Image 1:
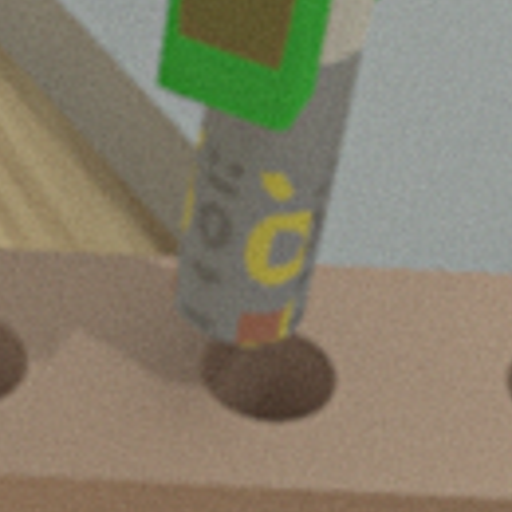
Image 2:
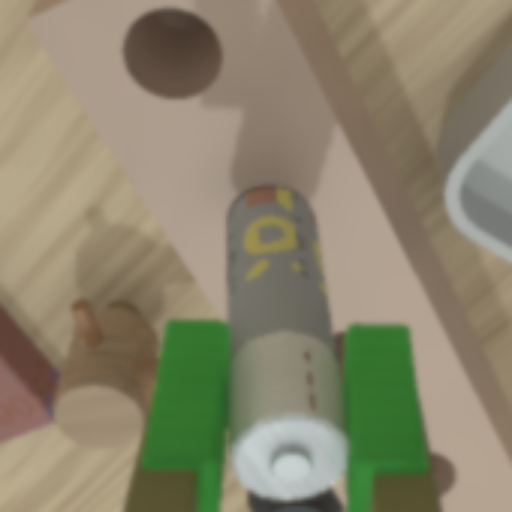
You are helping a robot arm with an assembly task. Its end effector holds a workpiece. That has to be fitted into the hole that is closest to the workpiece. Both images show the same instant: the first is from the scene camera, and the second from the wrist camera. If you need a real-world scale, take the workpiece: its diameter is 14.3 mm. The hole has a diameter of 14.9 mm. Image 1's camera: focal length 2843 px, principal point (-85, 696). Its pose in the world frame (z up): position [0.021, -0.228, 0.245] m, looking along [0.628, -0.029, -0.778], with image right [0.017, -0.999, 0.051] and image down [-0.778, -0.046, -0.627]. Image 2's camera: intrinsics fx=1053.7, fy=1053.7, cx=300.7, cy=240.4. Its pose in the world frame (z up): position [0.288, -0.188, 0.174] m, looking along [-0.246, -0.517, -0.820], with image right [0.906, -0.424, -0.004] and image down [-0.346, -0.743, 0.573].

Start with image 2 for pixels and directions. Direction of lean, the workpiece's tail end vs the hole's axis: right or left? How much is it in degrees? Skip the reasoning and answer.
Right, 4 degrees
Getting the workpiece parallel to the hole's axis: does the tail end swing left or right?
Left
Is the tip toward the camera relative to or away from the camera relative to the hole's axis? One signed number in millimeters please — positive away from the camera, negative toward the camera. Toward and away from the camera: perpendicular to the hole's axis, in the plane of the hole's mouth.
-4.9
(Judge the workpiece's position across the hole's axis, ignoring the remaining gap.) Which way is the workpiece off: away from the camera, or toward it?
toward
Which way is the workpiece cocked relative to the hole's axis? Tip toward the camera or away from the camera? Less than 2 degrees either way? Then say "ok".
ok
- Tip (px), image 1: (237, 303)
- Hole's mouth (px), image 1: (268, 373)
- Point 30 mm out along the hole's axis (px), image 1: (312, 158)
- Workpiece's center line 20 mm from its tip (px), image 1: (268, 148)
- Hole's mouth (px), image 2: (271, 223)
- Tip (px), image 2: (271, 225)
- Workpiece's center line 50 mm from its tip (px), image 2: (290, 459)
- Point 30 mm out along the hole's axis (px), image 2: (265, 341)
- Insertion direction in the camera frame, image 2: [0.00, -0.57, 0.82]
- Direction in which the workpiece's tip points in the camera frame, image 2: [-0.07, -0.56, 0.82]
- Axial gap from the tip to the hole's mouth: 7.8 mm
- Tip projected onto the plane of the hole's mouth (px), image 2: (272, 198)
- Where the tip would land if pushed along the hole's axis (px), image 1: (227, 356)
